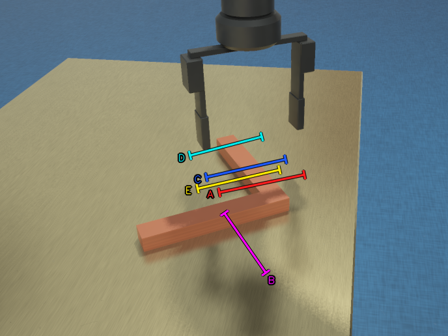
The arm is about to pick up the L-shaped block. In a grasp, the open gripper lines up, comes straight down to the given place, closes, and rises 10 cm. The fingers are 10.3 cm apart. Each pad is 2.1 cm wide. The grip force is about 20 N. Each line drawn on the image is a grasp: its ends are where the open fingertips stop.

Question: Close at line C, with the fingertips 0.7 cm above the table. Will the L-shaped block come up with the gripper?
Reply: Yes.
